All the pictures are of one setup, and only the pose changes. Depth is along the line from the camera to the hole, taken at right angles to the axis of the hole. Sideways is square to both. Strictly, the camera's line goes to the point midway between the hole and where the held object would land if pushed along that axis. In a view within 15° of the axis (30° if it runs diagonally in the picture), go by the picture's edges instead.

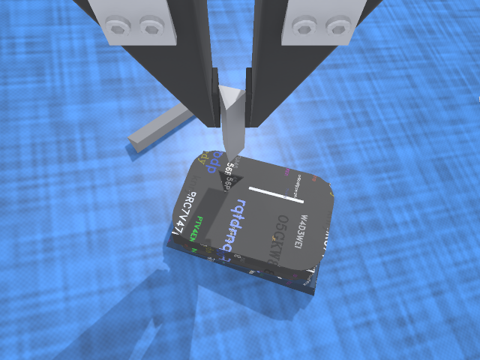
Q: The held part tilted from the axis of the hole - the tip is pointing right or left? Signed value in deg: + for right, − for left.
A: 2.0
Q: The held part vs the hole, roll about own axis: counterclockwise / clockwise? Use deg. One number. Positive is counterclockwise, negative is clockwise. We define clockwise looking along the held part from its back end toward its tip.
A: 2.2
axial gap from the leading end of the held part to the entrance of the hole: 0.0236 m

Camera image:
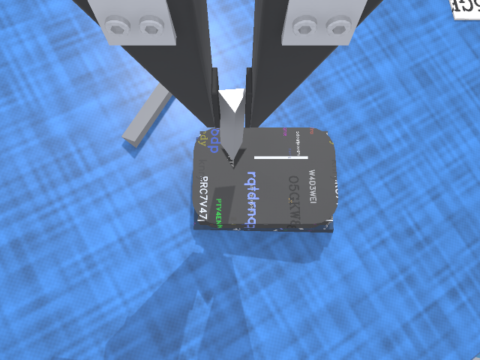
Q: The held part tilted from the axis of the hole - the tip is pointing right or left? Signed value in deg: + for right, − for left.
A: -1.3
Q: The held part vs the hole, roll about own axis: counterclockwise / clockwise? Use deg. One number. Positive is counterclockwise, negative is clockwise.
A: 5.2
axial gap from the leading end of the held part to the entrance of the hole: 0.0265 m

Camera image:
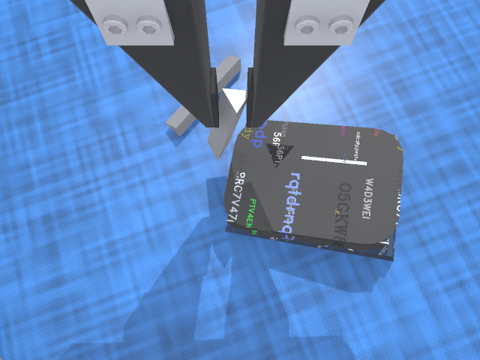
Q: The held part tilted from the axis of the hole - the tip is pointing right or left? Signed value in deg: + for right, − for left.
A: -18.6
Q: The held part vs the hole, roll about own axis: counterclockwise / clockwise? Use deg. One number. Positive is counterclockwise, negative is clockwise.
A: 10.7
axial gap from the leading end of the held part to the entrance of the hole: 0.0032 m

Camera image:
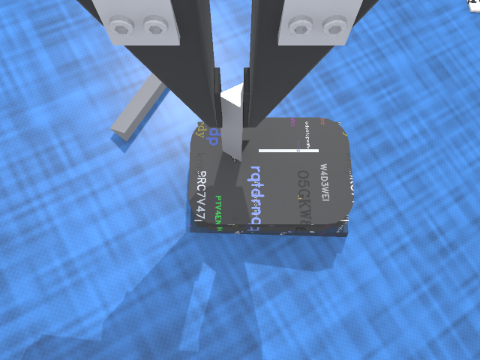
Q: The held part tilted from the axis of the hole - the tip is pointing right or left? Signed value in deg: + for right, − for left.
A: 0.0
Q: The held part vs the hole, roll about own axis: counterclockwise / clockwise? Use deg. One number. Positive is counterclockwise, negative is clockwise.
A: 27.5
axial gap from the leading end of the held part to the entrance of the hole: 0.0001 m

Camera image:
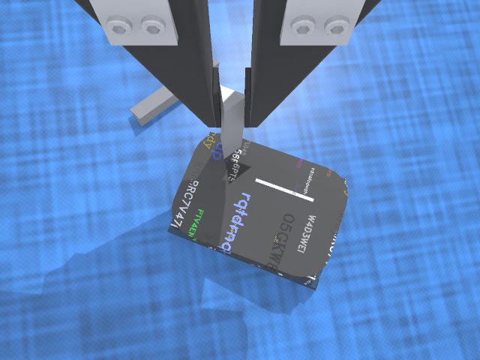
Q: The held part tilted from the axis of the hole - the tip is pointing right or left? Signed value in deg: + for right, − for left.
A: -2.8
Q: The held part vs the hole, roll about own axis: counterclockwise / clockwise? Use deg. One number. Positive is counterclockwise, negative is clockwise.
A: -0.7
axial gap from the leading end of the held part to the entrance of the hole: 0.0029 m

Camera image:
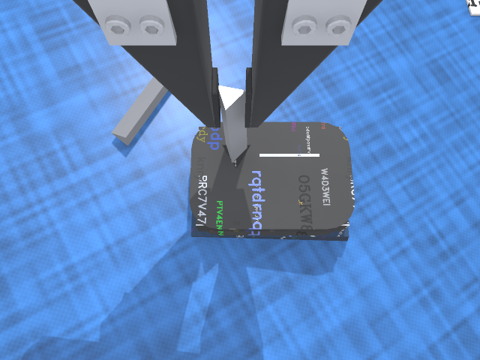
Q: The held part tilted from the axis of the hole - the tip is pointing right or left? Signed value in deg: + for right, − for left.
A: 1.7
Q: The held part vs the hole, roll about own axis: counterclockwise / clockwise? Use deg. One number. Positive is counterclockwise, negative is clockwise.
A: -13.2
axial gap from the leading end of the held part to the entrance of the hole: 0.0015 m

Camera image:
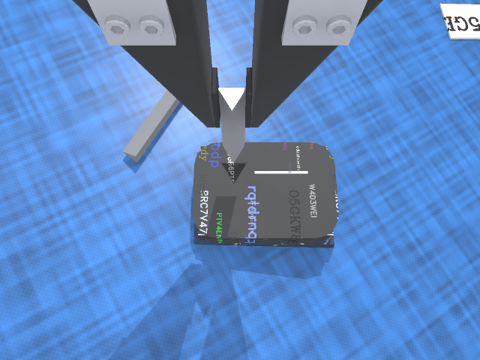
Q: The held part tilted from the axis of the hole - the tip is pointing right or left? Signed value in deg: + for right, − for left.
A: 0.0
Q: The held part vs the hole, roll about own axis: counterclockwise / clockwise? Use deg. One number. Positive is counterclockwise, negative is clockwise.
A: 0.0
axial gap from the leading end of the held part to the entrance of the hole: 0.0299 m

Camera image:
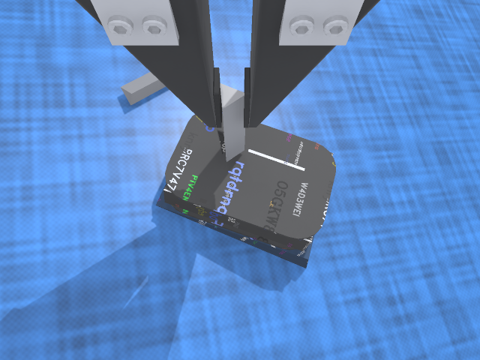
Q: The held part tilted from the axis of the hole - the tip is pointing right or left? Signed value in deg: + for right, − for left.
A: 5.5
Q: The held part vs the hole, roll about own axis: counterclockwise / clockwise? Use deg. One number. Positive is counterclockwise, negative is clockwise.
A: -5.6
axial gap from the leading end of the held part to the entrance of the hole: 0.0015 m
